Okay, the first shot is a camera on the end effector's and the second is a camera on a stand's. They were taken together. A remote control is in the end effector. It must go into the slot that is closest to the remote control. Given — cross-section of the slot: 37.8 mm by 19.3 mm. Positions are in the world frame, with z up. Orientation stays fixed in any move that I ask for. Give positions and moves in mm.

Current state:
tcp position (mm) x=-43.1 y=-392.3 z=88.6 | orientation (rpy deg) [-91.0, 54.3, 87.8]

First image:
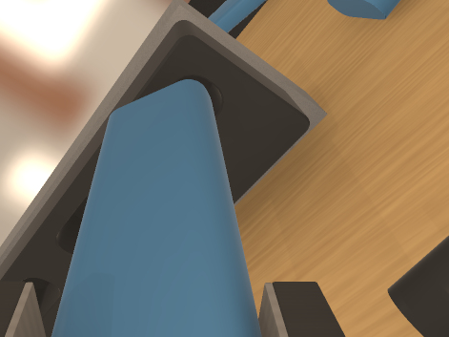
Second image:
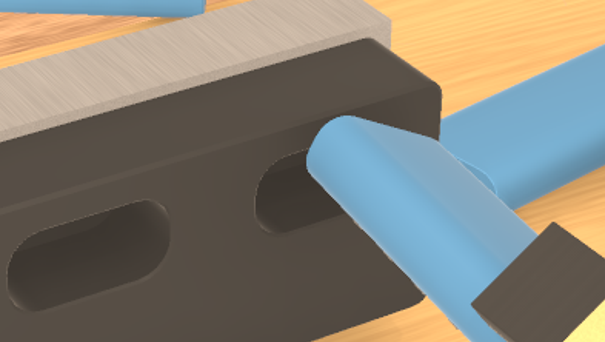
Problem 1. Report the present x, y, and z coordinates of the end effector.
x=-43.1 y=-392.3 z=88.6
